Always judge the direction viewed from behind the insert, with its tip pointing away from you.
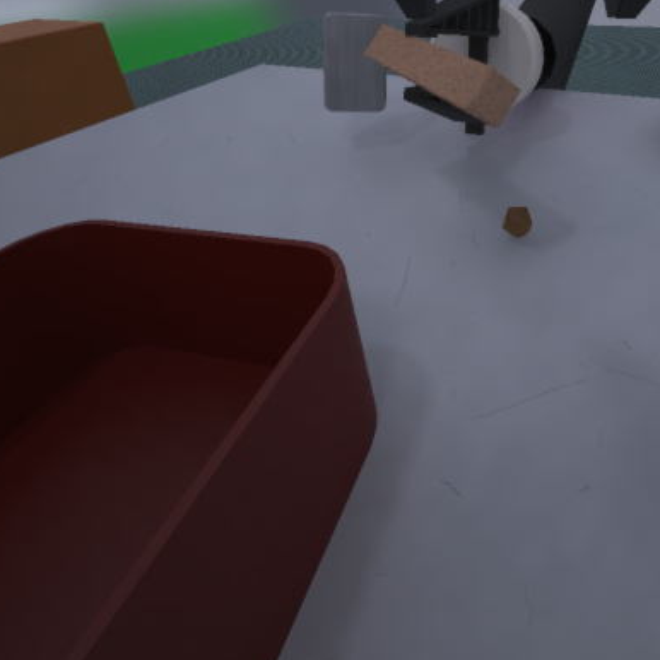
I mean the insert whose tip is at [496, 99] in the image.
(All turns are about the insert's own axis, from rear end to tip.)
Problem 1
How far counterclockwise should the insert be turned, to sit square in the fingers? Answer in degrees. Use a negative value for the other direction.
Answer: -30
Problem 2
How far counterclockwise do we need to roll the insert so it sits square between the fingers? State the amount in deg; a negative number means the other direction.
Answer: -30
